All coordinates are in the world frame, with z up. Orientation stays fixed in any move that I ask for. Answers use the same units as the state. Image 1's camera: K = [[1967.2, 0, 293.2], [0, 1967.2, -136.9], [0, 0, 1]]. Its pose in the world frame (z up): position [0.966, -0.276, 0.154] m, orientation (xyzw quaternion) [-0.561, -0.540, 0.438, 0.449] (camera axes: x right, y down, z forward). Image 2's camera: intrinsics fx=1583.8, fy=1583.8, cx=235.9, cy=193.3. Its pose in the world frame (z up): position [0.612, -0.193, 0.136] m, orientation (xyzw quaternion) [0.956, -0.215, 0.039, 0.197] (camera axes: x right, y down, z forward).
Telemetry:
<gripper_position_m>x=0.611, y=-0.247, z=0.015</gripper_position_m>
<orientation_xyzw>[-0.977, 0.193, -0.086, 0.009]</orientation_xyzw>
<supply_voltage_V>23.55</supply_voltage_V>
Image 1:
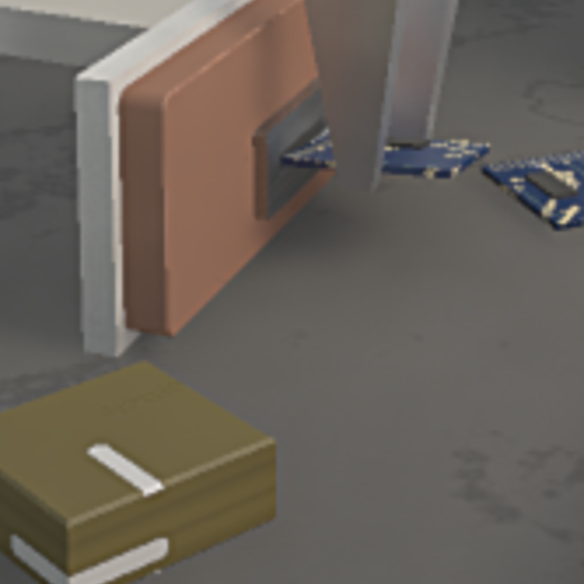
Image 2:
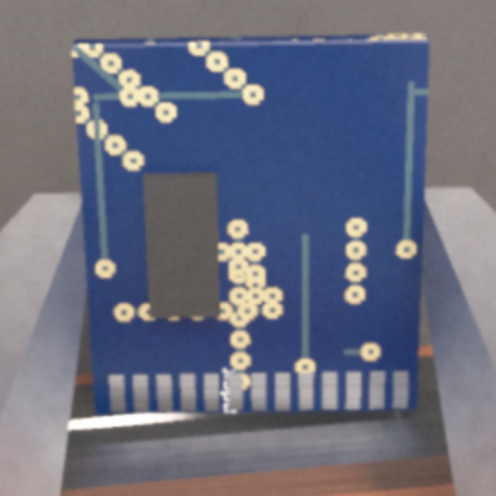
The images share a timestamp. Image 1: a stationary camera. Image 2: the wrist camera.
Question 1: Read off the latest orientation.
[-0.977, 0.193, -0.086, 0.009]

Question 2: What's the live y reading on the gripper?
-0.247 m

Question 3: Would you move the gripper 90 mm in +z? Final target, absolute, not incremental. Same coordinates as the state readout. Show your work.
Now at x=0.611, y=-0.247, z=0.015
Move by x=0.000, y=0.000, z=0.090
x: 0.611 + 0.000 = 0.611
y: -0.247 + 0.000 = -0.247
z: 0.015 + 0.090 = 0.105
Final answer: x=0.611, y=-0.247, z=0.105
